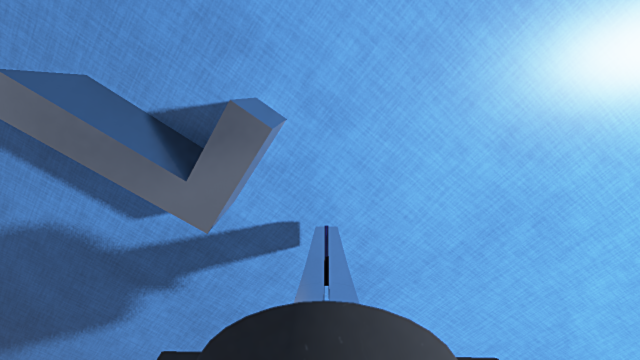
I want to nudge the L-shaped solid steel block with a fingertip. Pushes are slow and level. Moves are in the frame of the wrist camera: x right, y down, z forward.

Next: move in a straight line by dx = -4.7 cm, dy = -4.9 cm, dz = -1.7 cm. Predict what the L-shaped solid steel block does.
It slides, and turns counterclockwise by about 15° (seen from above).

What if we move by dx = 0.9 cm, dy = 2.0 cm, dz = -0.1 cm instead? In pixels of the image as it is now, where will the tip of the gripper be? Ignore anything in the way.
[342, 275]

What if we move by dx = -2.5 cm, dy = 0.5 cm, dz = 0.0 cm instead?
[281, 247]

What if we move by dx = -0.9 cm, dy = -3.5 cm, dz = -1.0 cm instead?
[310, 177]
